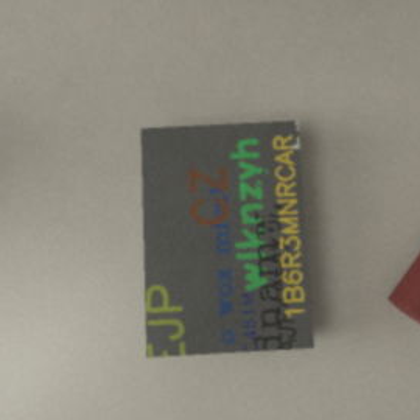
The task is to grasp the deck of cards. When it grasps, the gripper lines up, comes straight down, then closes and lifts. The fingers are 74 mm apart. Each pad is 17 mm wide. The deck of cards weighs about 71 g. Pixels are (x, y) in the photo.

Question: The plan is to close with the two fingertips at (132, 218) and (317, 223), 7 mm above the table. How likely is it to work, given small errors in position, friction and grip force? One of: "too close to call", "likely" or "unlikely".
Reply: likely
